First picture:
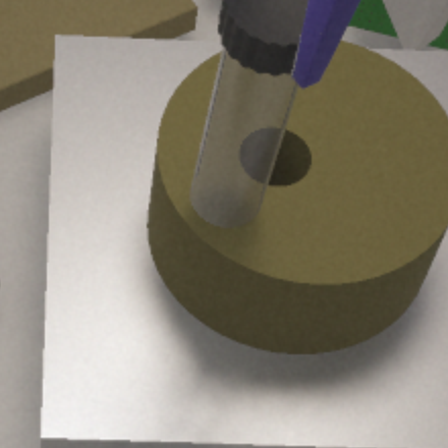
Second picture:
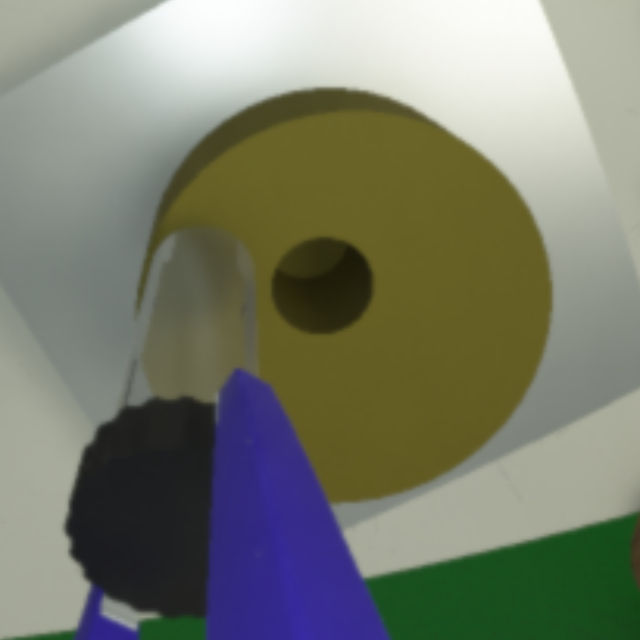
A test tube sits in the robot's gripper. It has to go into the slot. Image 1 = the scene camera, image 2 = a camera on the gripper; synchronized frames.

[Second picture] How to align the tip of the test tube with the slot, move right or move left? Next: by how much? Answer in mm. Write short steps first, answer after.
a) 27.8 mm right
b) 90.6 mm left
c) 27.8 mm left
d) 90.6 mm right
Leading end at [202, 273], slot at [322, 286]
Gap along the axis ≈ 6.5 mm
Pushed straight in, it lands at [203, 264]
Its miss has a component of 114.9 px left
Scale that way ≈ 4.14 px/mm
Offset = 114.9 / 4.14 = 27.8 mm
=> a
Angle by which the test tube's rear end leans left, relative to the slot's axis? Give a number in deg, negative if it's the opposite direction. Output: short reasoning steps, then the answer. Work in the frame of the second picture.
Leading end at [202, 273]
50 mm back along its center line: [191, 375]
If it were straight, that would be at [199, 364]
The difference has a component of 9.6 px left
At about 5.52 px/mm, that's 9.6 / 5.52 = 1.7 mm
Its rear end leans asin(1.7 / 50) = 2° that way, so its leading end points right
=> +2
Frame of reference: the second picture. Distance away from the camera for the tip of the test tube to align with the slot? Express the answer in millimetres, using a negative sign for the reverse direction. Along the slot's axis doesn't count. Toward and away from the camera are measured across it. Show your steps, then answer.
The second picture: leading end at [202, 273], slot at [322, 286]
The first picture: leading end at [225, 198], slot at [275, 156]
Let g be the gap along the axis, d the offset away from the second picture's camera, and s the offset to the right in the second picture
s ≈ -27.7 mm
In the second picture it looks -11.9 mm out along the axis: 0.36 g + 0.92 d + 0.17 s = -11.9
In the first picture it looks -16.8 mm out along the axis: 0.63 g - 0.07 d + 0.78 s = -16.8
Solving: g = 6.5 mm, d = -10.4 mm
=> +10.4
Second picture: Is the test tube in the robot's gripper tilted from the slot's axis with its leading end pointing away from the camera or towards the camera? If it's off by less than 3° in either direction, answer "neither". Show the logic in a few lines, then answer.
Leading end at [202, 273]
50 mm back along its center line: [191, 375]
If it were straight, that would be at [199, 364]
The difference has a component of 10.4 px away from the camera
At about 5.04 px/mm, that's 10.4 / 5.04 = 2.1 mm
Its rear end leans asin(2.1 / 50) = 2° that way, so its leading end points towards the camera
=> neither
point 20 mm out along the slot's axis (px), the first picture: [284, 119]
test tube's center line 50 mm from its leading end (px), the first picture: [250, 106]
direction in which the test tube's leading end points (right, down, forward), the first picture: [-0.07, 0.39, 0.92]
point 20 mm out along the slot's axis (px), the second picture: [333, 317]
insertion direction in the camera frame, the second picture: [-0.03, -0.40, 0.92]
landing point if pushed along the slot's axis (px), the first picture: [223, 209]
